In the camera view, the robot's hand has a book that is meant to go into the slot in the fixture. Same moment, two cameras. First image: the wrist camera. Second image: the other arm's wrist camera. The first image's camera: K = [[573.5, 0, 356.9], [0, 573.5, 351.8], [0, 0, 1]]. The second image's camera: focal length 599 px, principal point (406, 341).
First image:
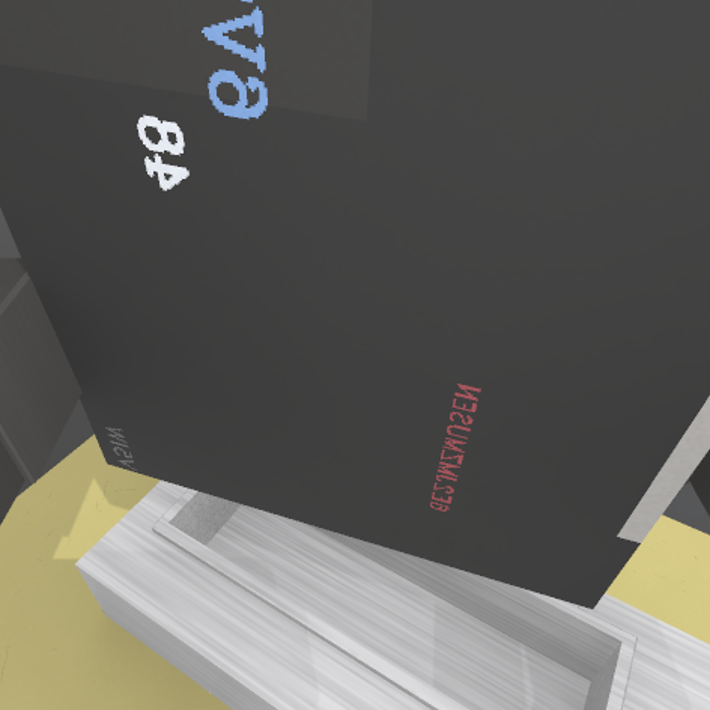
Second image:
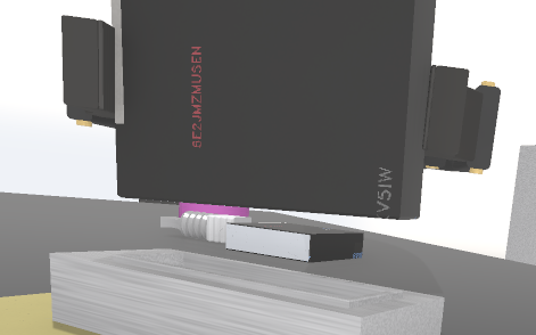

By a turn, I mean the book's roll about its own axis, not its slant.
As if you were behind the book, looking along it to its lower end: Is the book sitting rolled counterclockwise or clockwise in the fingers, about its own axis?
Clockwise
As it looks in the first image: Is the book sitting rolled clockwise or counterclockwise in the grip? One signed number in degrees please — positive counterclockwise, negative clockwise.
-17
